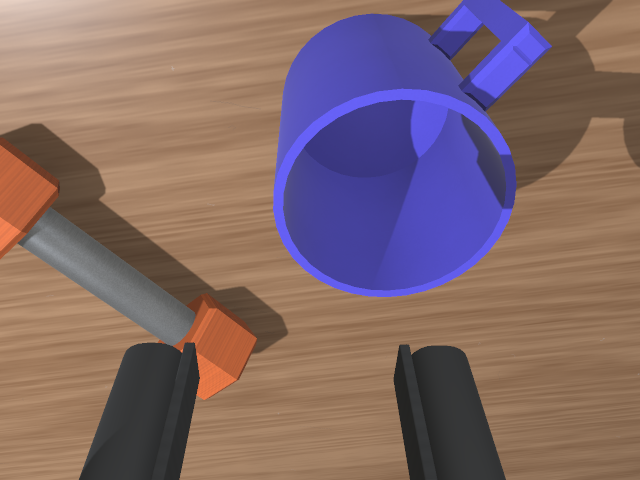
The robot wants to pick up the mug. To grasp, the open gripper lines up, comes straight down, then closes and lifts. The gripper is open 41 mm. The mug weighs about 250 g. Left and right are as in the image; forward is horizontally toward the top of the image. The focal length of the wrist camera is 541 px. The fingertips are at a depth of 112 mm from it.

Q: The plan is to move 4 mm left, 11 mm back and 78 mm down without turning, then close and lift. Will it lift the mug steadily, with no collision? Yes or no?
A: No
